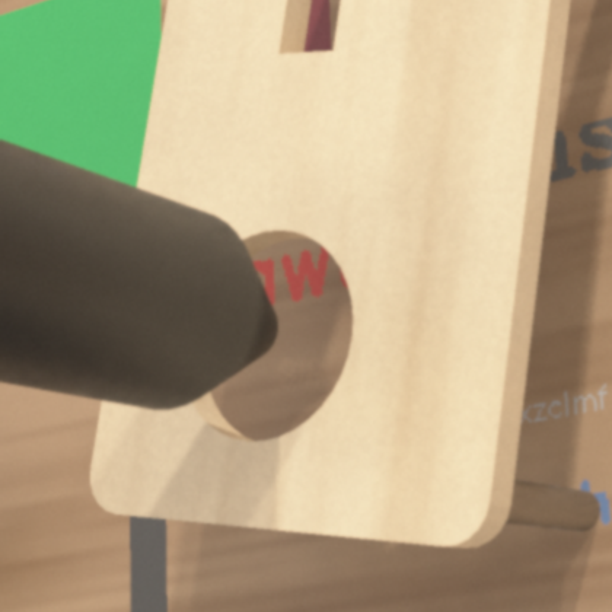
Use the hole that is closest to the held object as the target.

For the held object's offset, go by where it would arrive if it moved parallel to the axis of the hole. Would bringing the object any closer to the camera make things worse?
Yes

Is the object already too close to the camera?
Yes

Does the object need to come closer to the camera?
No.
